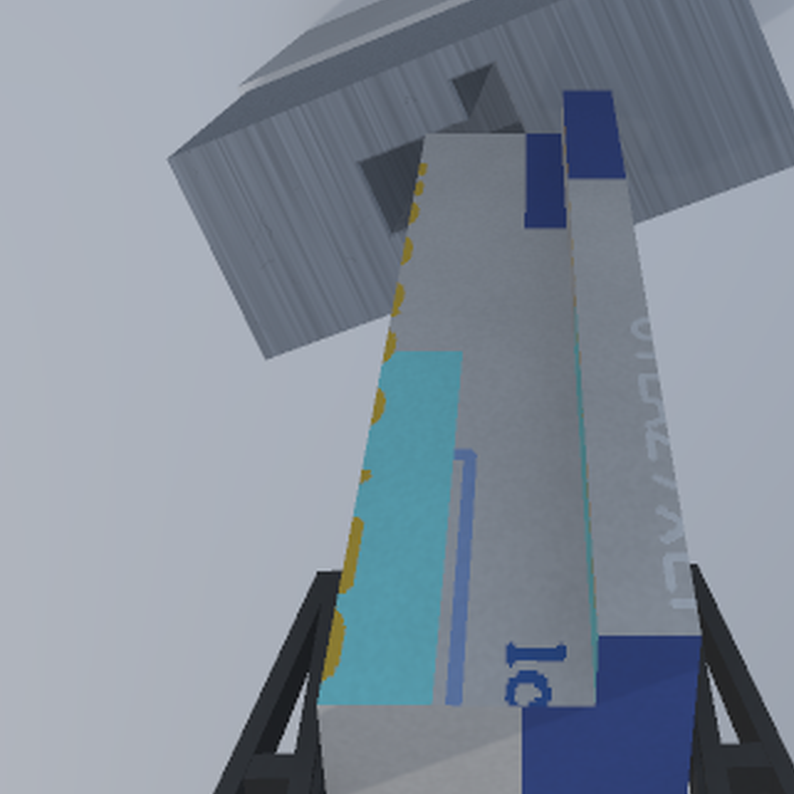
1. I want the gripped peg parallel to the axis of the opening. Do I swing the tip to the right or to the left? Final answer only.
right
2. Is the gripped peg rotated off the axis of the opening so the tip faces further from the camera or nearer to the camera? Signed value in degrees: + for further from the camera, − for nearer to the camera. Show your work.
Tip at (517, 171)
50 mm back along its center line: (513, 407)
If it were straight, that would be at (480, 336)
The difference has a component of 61.8 px further from the camera
At about 7.87 px/mm, that's 61.8 / 7.87 = 7.9 mm
Its back end leans asin(7.9 / 50) = 9° that way, so its tip points nearer to the camera
Answer: -9
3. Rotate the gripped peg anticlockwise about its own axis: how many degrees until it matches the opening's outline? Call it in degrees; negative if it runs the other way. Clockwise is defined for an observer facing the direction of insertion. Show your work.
Across its tip, its midline runs from (427, 170) to (608, 171)
Matched to the opening, that would run from (435, 202) to (602, 139)
So it's rolled about 24° clockwise
Answer: 24
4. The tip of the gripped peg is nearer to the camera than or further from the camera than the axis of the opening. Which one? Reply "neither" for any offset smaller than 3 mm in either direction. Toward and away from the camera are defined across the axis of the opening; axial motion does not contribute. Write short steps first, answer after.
Tip at (517, 171), opening at (450, 170)
Gap along the axis ≈ 13.3 mm
Pushed straight in, it lands at (524, 142)
Its miss has a component of 49.2 px nearer to the camera
Scale that way ≈ 5.3 px/mm
Offset = 49.2 / 5.3 = 9.3 mm
Answer: nearer
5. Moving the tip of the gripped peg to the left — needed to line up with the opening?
yes
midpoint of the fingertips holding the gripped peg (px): (508, 582)
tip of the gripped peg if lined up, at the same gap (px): (438, 200)
